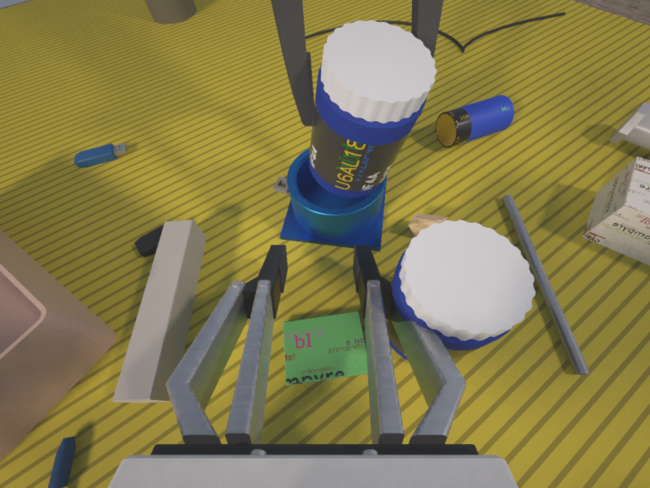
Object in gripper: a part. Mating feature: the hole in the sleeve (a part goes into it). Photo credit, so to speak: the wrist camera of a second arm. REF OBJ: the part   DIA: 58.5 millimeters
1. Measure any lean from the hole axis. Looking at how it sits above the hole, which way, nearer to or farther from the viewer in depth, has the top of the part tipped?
Toward the viewer

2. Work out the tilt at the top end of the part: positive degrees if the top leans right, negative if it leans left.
+10°

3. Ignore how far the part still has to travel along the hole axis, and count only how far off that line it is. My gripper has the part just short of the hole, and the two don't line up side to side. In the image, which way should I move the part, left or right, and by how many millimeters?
Left, 9.0 mm

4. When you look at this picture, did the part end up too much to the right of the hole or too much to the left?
right
